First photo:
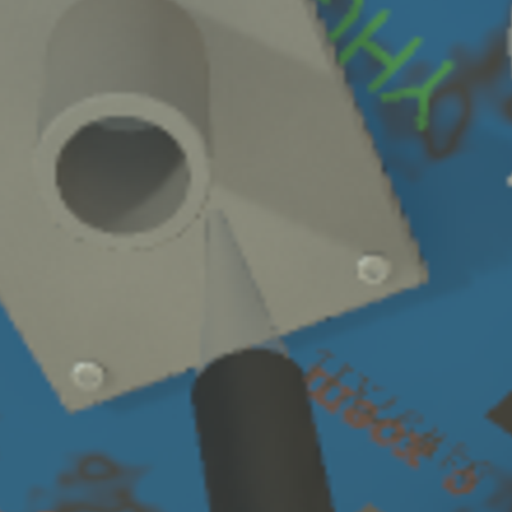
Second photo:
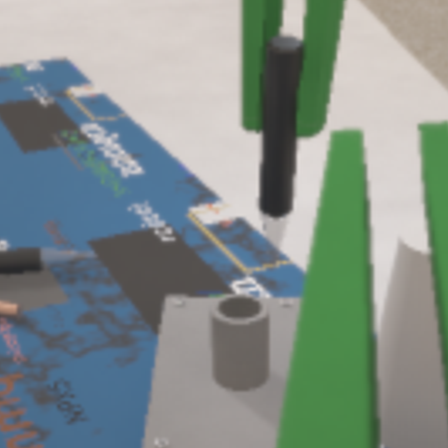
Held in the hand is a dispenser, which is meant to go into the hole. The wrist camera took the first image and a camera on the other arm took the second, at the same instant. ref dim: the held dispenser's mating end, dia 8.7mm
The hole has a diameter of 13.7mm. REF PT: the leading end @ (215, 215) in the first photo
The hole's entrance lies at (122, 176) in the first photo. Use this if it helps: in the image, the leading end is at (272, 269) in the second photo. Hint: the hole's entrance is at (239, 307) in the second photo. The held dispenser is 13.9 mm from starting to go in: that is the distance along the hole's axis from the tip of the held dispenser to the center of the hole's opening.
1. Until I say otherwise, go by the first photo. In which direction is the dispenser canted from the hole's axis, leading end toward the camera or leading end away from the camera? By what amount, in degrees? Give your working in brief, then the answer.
If it were straight, the dispenser would be seen about 31° from end-on
It's seen about 41° from end-on
Its back end leans 41 - 31 = 10° away from the camera, so its leading end points toward the camera
Final answer: toward, 10°

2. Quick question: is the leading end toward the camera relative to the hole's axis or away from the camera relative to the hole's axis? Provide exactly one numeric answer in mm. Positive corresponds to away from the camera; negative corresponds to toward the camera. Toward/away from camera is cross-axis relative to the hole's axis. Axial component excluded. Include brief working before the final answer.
The first photo: leading end at (215, 215), hole at (122, 176)
The second photo: leading end at (272, 269), hole at (239, 307)
Let g be the gap along the axis, d the offset away from the first photo's camera, and s the offset to the right in the first photo
s ≈ 9.1 mm
In the first photo it looks 3.2 mm out along the axis: 0.49 g + 0.87 d - 0.04 s = 3.2
In the second photo it looks 11.6 mm out along the axis: 0.85 g - 0.47 d - 0.22 s = 11.6
Solving: g = 13.9 mm, d = -3.7 mm
Final answer: -3.7

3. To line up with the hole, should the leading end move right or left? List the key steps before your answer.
Leading end at (215, 215), hole at (122, 176)
Gap along the axis ≈ 13.9 mm
Pushed straight in, it lands at (212, 144)
Its miss has a component of 89.5 px right
Scale that way ≈ 9.86 px/mm
Offset = 89.5 / 9.86 = 9.1 mm
Final answer: left

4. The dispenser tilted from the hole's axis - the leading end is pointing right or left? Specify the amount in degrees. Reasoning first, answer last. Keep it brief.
Leading end at (215, 215)
30 mm back along its center line: (259, 446)
If it were straight, that would be at (222, 404)
The difference has a component of 38.3 px right
At about 12.0 px/mm, that's 38.3 / 12.0 = 3.2 mm
Its back end leans asin(3.2 / 30) = 6° that way, so its leading end points left
Final answer: left, 6°

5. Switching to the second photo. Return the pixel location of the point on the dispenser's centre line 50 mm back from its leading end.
(280, 128)

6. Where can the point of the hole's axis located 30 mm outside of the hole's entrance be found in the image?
(239, 220)

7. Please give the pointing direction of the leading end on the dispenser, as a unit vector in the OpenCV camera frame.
[-0.09, 0.86, 0.50]

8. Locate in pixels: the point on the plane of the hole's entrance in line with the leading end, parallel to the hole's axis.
(271, 308)
